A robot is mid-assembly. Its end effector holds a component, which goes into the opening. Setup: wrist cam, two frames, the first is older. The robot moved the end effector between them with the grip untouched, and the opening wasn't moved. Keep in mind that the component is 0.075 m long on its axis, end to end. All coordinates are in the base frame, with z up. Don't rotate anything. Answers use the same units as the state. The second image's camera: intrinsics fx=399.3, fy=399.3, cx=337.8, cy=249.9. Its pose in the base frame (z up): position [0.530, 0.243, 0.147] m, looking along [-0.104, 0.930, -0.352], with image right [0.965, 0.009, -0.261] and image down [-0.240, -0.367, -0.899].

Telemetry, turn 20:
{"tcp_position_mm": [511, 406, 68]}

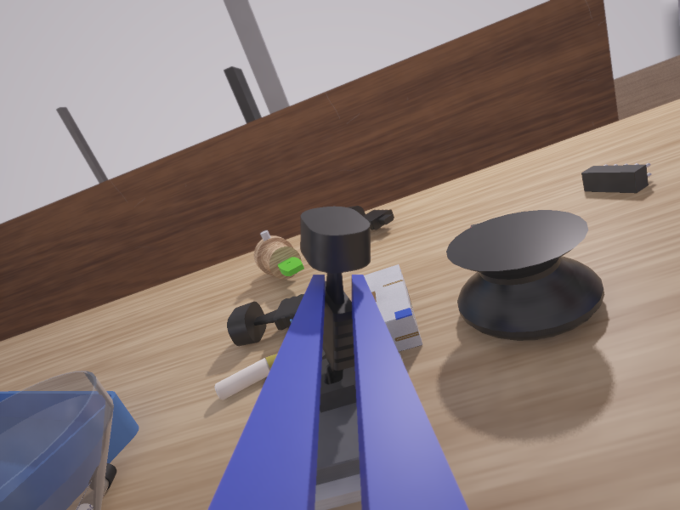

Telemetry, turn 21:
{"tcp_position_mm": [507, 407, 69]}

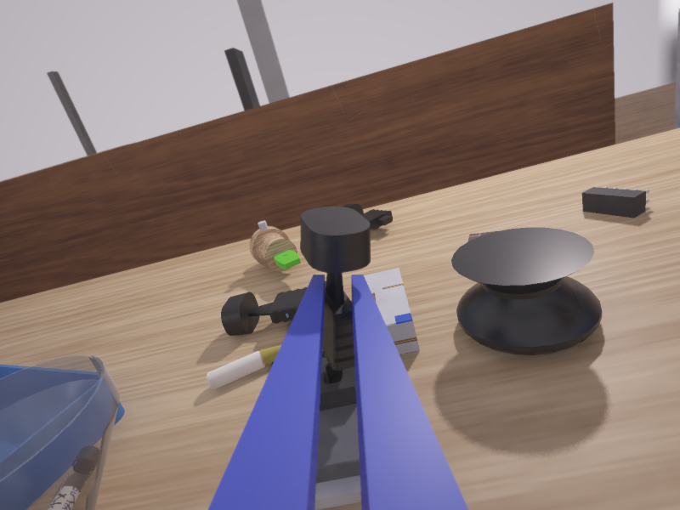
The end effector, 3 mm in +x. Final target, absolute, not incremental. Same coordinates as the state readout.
[510, 407, 69]
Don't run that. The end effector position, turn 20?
[511, 406, 68]
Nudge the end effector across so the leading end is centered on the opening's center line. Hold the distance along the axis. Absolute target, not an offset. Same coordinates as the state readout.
[505, 405, 69]
